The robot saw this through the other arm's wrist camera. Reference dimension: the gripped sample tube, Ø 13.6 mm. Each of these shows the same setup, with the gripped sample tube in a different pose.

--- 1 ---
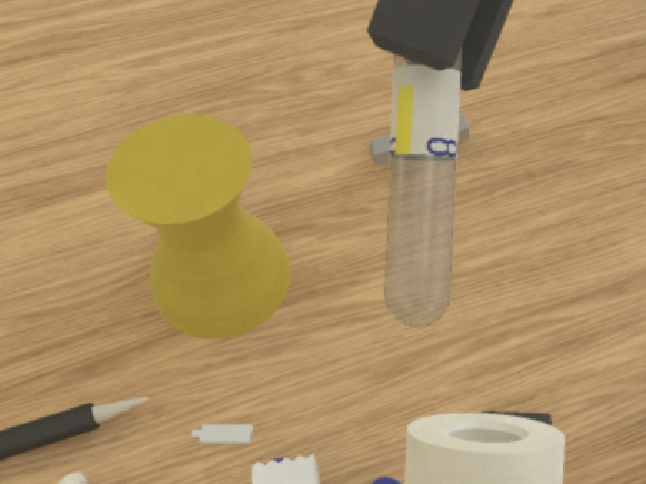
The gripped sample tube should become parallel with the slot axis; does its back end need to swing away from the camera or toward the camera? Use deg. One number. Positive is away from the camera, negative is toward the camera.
0

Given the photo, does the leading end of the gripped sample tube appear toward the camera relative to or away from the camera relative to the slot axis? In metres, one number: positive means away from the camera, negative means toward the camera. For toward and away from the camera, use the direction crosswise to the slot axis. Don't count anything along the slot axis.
0.0051

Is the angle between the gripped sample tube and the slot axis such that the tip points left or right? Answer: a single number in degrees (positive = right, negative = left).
0
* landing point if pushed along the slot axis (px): [412, 421]
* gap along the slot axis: 0.0196 m

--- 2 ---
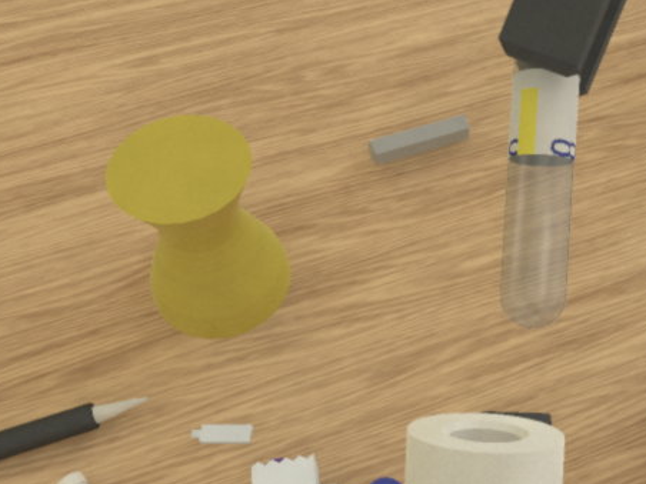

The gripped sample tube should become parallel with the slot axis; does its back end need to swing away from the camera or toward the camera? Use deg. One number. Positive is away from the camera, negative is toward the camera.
-5

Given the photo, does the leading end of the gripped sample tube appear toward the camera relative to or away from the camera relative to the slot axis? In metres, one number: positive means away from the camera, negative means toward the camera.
0.0054

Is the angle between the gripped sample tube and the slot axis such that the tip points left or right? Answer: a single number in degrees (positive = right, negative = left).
-1
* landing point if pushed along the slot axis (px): [526, 427]
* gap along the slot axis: 0.0204 m

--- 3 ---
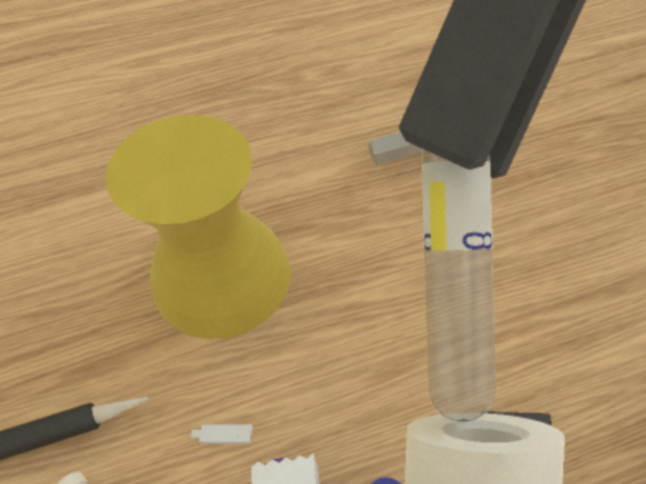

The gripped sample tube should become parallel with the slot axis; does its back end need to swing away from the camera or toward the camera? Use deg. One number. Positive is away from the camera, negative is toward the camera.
-1

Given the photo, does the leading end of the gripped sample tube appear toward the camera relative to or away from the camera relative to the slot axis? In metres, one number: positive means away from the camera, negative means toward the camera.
0.0021

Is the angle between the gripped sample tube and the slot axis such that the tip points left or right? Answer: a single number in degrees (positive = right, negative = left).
4
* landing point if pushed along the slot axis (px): [462, 427]
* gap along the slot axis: 0.0013 m

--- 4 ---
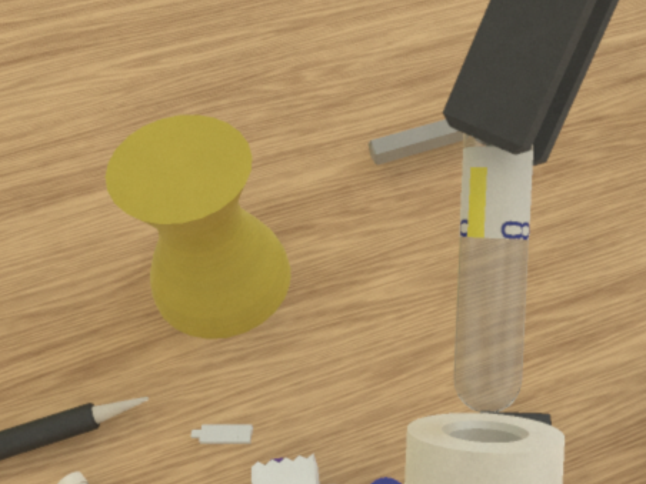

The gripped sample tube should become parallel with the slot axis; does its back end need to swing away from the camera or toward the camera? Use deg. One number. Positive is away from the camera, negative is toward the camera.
0

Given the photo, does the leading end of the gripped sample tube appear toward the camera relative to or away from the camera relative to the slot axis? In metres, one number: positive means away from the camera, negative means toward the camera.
0.0000

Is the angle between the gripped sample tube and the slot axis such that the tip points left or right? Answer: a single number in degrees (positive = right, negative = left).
0
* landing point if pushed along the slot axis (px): [485, 431]
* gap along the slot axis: 0.0039 m

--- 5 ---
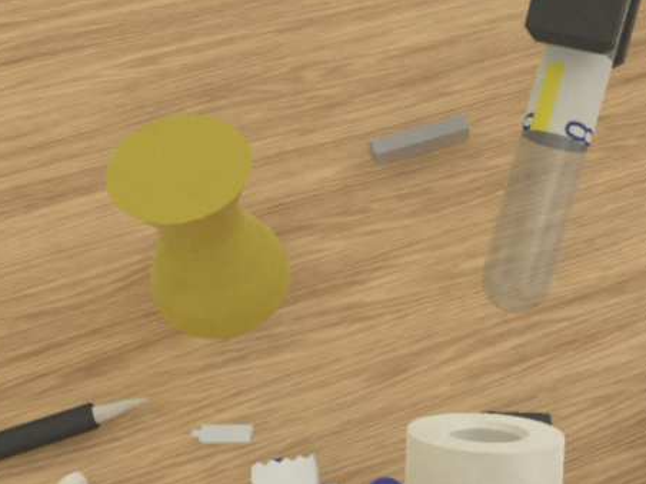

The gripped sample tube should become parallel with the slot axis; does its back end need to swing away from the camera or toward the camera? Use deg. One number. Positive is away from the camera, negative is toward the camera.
-5

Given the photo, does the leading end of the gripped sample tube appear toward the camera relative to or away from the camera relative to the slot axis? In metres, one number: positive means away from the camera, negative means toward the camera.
-0.0025

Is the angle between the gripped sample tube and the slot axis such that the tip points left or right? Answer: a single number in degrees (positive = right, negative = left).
-13
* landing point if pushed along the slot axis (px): [501, 435]
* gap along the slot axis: 0.0242 m

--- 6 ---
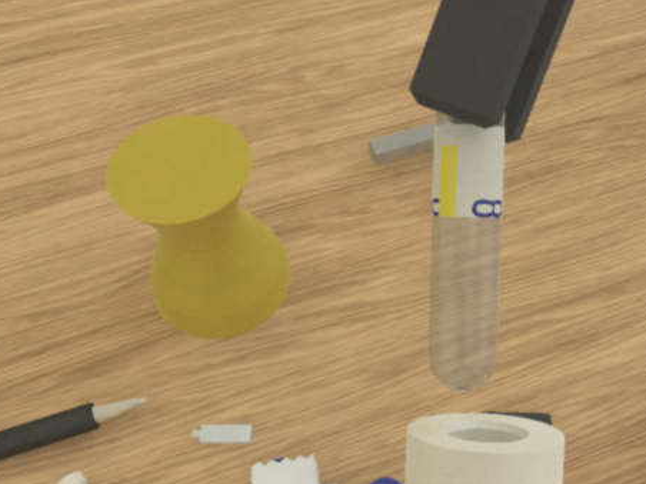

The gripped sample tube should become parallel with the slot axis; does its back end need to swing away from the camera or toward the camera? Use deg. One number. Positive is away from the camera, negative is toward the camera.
3

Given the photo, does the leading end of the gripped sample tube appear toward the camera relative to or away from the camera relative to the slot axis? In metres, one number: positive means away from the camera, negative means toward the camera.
0.0010

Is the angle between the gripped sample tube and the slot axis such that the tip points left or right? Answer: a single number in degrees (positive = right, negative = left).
1
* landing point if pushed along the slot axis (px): [459, 428]
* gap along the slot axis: 0.0080 m

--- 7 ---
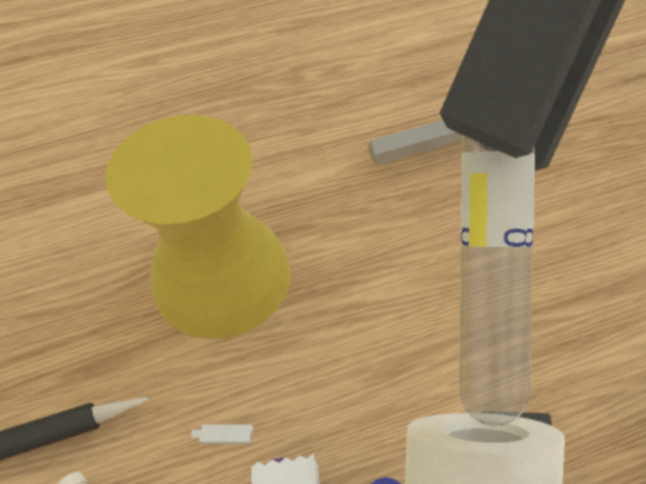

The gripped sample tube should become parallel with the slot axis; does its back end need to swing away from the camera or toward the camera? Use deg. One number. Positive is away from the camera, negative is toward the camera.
2

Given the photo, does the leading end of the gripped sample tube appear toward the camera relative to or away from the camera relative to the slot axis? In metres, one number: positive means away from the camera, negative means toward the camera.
-0.0045

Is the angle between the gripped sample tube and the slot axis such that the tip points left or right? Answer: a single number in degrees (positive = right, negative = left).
2
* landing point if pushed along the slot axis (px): [493, 437]
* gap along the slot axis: 0.0026 m

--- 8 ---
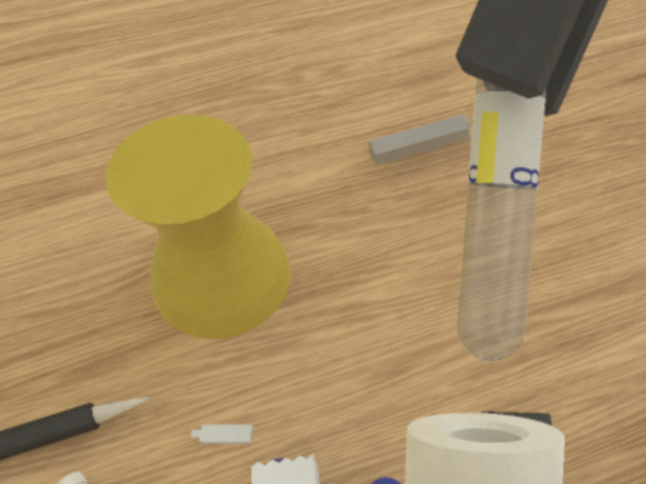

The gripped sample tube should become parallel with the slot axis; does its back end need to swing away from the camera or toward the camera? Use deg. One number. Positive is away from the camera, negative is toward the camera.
0

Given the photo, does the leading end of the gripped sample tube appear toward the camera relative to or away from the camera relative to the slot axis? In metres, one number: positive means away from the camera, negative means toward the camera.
0.0001

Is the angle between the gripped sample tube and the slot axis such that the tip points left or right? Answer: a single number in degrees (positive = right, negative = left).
-2
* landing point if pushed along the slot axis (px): [485, 431]
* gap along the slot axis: 0.0142 m
